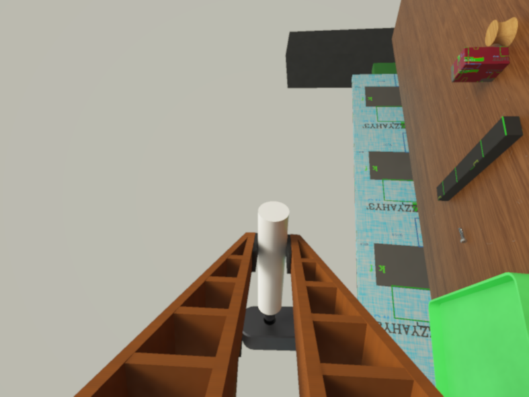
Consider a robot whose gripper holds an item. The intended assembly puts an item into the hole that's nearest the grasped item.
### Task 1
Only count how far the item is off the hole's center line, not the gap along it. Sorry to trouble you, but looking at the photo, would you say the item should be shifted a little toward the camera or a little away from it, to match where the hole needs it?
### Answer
away

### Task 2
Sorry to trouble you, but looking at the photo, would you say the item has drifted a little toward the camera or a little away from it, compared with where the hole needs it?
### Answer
toward

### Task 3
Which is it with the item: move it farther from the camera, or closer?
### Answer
Move it farther from the camera, 1.3 mm.

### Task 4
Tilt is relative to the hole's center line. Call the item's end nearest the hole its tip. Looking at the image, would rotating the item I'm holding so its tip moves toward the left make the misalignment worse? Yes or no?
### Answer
Yes
